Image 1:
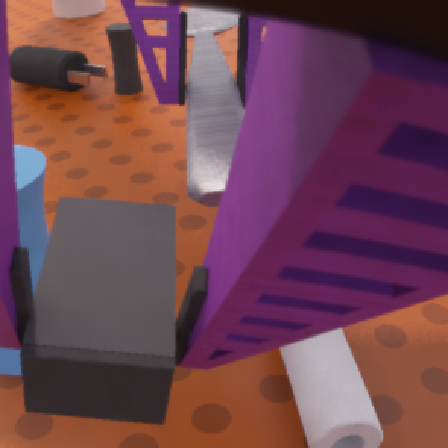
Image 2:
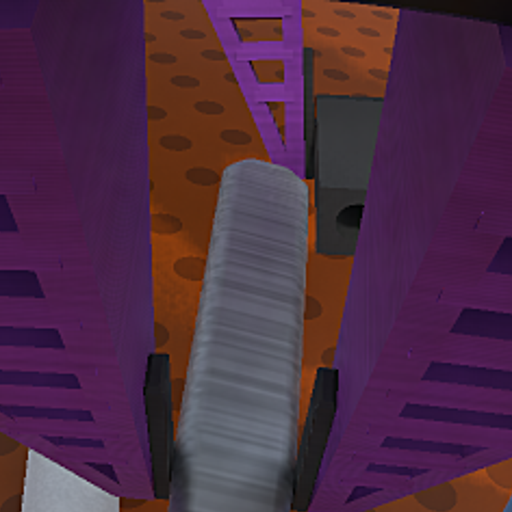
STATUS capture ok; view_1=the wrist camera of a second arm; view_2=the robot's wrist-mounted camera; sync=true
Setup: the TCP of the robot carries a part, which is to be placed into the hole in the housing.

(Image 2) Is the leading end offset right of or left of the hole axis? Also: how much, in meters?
left, 0.0174 m
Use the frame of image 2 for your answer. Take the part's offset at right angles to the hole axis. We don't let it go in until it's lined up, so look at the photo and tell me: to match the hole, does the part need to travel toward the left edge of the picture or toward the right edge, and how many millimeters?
Toward the right edge, 17.4 mm
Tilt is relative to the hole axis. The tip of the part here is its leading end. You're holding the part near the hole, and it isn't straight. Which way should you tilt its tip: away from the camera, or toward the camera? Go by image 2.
away
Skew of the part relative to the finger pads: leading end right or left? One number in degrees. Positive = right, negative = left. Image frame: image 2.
1
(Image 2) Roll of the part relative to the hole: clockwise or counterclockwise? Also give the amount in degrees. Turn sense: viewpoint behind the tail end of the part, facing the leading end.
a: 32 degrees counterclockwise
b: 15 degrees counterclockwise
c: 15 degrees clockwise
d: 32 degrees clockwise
c
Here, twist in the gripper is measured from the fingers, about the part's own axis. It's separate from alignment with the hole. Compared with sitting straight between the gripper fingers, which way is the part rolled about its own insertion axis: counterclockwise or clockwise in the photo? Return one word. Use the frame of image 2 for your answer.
clockwise
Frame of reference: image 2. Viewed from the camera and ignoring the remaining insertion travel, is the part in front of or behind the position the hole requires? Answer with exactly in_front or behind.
in_front
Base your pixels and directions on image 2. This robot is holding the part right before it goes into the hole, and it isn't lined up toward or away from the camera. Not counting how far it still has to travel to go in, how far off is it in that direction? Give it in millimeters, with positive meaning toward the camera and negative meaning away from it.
+10.3 mm
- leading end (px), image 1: [224, 197]
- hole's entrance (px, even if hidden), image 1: [116, 229]
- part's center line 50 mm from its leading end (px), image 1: [212, 99]
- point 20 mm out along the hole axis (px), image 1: [123, 173]
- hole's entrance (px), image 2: [382, 224]
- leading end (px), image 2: [266, 171]
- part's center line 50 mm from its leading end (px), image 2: [241, 405]
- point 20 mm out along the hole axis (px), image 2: [391, 297]
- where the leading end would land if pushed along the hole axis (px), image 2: [267, 170]
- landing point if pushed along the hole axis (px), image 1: [224, 198]
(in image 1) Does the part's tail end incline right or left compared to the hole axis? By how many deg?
right, 1 degree
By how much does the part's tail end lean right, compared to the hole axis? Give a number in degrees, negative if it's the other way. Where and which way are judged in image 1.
1
